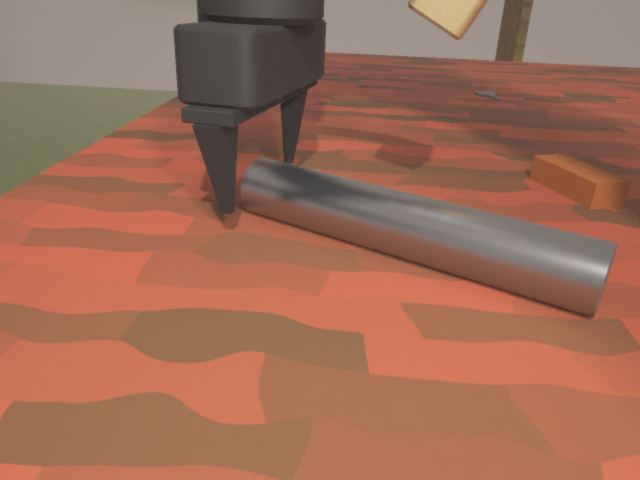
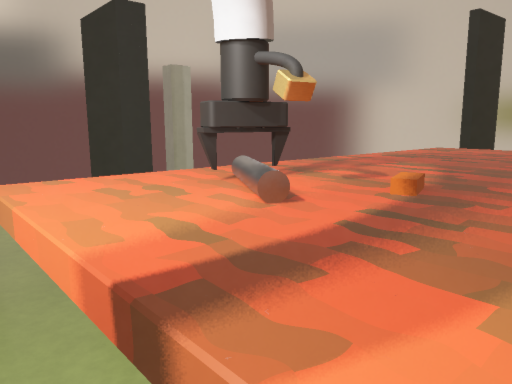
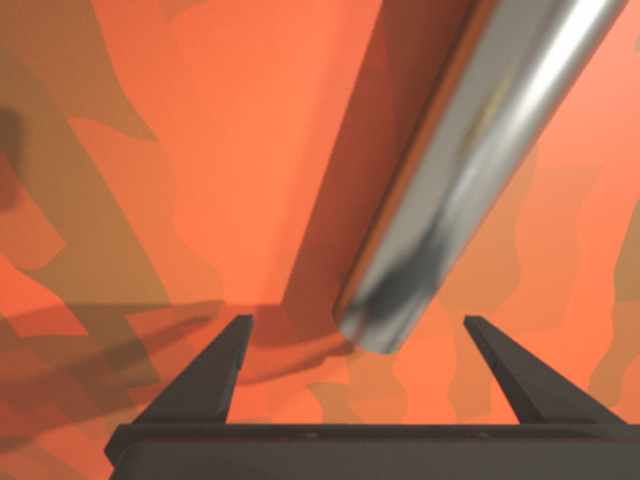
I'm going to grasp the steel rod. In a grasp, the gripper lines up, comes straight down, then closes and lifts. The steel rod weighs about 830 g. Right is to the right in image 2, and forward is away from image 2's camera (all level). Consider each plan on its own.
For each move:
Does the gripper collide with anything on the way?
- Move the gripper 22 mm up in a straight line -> No
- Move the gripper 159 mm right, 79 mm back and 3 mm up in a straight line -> Yes
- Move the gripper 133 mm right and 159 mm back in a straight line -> Yes
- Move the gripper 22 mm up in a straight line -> No
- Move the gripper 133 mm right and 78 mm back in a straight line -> Yes
